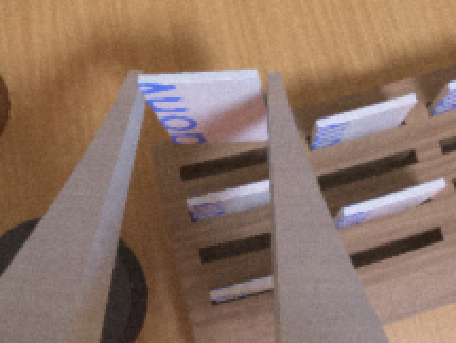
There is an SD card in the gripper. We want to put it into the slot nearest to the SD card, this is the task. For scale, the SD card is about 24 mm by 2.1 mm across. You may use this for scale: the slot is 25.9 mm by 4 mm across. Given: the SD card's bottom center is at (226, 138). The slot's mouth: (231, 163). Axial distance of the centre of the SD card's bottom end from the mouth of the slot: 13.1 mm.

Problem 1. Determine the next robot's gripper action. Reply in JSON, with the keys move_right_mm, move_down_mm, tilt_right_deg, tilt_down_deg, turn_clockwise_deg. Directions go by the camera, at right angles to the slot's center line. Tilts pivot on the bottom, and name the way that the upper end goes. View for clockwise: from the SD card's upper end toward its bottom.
{"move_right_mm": 0.9, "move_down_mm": 3.3, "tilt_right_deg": 9, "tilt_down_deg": 9, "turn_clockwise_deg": -14}
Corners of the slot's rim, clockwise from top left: (178, 167), (279, 143), (283, 158), (181, 182)
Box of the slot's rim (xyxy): [178, 143, 283, 182]
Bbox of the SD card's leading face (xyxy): [175, 131, 277, 144]
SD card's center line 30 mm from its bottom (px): (198, 81)
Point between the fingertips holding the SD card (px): (205, 85)
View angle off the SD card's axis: 25.1 degrees
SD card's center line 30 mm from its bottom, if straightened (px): (221, 103)
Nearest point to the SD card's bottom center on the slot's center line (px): (229, 152)
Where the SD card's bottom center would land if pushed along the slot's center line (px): (227, 150)
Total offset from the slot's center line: 3 mm
